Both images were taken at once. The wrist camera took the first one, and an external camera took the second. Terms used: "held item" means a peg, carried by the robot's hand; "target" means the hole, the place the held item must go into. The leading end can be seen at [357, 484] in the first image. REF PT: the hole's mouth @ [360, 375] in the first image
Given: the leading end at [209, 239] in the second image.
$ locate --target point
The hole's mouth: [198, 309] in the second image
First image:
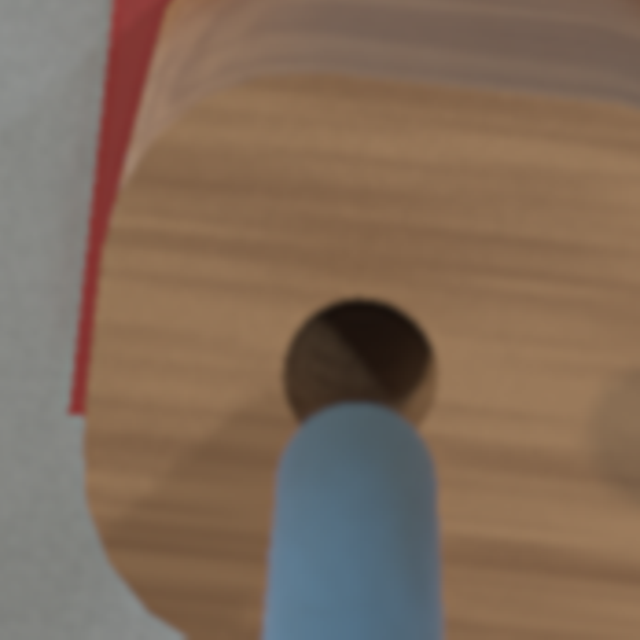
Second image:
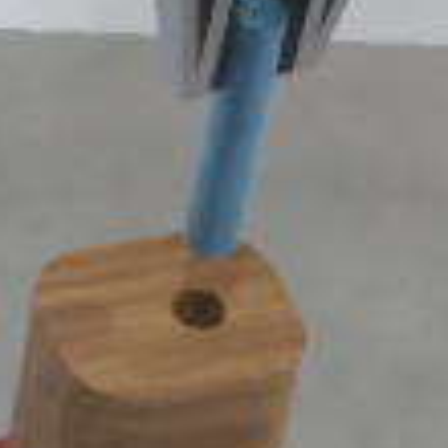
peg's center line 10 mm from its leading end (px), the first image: [355, 580]
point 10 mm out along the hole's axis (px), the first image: [359, 457]
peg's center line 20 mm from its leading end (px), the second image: [236, 117]
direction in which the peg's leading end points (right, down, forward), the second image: [-0.18, 0.75, 0.63]
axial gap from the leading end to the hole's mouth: 1.10 cm
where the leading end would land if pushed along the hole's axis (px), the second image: [196, 304]
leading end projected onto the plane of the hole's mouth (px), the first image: [357, 392]
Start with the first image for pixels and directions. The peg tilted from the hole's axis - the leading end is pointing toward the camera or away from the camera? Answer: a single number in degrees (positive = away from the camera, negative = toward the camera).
0
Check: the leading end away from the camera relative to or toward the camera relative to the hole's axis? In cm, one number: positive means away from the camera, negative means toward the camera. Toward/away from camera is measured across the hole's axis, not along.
0.08
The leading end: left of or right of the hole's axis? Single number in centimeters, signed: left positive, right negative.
0.01
